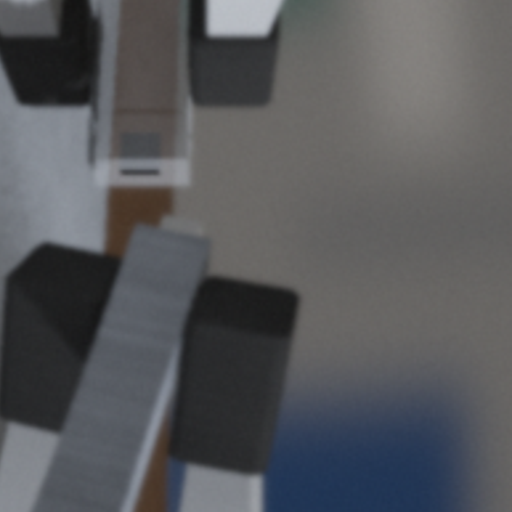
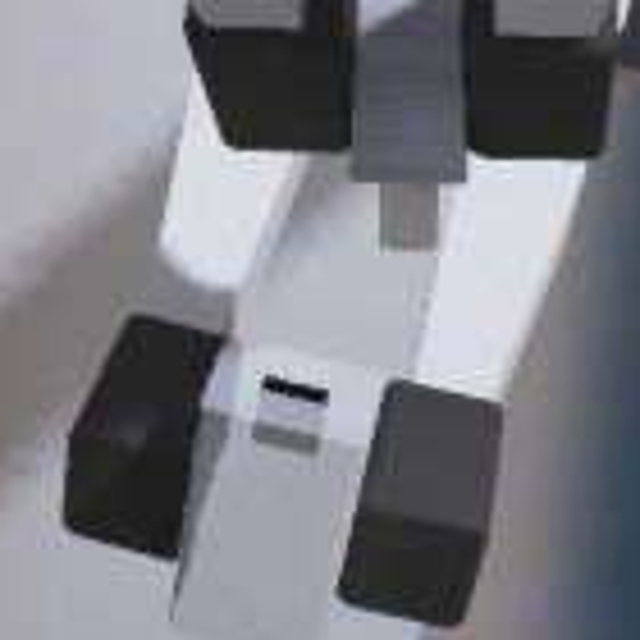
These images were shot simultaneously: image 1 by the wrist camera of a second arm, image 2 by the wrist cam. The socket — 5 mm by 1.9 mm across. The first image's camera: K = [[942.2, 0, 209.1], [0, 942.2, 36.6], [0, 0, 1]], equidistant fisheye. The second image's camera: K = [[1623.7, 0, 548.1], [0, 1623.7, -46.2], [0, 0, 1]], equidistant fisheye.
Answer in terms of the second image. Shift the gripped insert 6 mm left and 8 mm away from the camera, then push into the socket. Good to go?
No. That move goes the wrong way. Tilt the gripped insert's tail end 11 deg right and 29 deg towards the camera, pivoting on its tip. Move the gripped insert 6 mm left and 8 mm towards the camera. Then guide it straight in.
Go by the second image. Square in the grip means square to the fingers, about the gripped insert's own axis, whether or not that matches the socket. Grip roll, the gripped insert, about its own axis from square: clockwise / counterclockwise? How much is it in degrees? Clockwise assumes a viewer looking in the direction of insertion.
Hard to tell from this view: somewhere between 28 deg clockwise and 3 deg counterclockwise. A closer look or another angle would help.
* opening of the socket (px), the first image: (139, 172)
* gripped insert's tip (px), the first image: (182, 222)
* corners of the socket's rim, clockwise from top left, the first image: (119, 169), (159, 170), (160, 175), (120, 175)
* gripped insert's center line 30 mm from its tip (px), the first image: (108, 440)
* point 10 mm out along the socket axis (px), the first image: (137, 249)
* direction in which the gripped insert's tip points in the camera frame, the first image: [0.20, -0.52, 0.83]
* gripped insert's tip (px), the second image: (408, 250)
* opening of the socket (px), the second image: (295, 390)
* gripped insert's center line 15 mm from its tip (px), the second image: (413, 49)
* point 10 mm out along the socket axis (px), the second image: (317, 279)
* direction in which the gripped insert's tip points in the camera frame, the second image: [-0.02, 0.99, -0.13]
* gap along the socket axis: 9 mm
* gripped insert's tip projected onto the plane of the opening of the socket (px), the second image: (385, 347)
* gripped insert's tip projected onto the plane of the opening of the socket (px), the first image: (183, 148)
